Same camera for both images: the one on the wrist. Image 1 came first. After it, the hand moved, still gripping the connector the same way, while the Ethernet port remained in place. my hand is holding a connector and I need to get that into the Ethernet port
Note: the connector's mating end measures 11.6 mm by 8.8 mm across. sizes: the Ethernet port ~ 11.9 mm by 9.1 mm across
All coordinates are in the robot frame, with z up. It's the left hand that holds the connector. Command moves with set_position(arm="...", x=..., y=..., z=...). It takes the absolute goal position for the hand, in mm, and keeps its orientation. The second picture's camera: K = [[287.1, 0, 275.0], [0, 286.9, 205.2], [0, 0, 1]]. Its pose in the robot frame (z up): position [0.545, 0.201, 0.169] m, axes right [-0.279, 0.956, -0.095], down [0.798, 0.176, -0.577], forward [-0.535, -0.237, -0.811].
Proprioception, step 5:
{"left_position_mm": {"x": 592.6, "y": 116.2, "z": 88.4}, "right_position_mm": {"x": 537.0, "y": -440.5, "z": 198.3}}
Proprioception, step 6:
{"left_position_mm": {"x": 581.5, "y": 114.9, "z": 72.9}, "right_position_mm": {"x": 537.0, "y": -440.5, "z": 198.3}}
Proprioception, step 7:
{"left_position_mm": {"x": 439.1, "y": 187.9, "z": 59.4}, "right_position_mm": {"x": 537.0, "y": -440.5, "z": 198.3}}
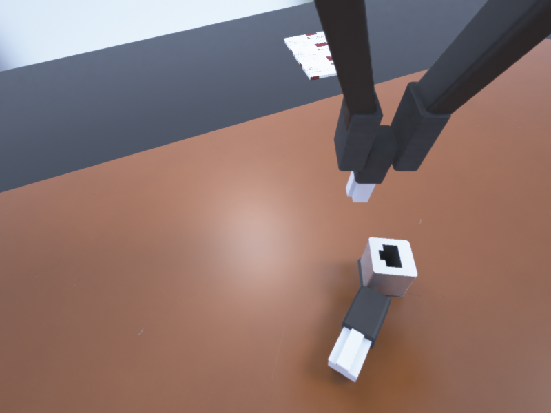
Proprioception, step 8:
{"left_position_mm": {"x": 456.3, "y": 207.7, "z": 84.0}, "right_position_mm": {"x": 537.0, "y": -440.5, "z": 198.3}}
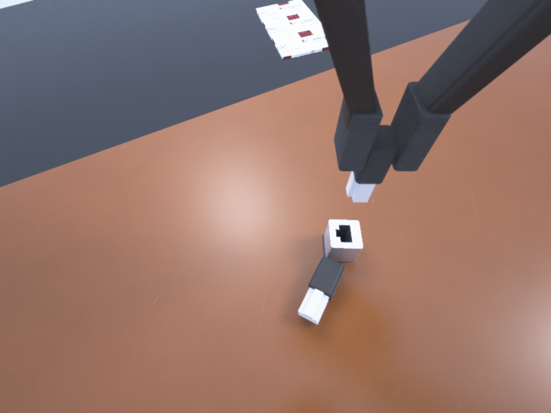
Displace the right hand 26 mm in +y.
set_position(arm="right", x=537.0, y=-414.5, z=198.3)

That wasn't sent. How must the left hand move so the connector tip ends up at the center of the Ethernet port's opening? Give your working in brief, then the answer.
Now at {"x": 456.3, "y": 207.7, "z": 84.0}
Move by {"x": 0.5, "y": -1.9, "z": -39.0}
x: 456.3 + 0.5 = 456.8
y: 207.7 - 1.9 = 205.8
z: 84.0 - 39.0 = 45.0
Final answer: set_position(arm="left", x=456.8, y=205.8, z=45.0)
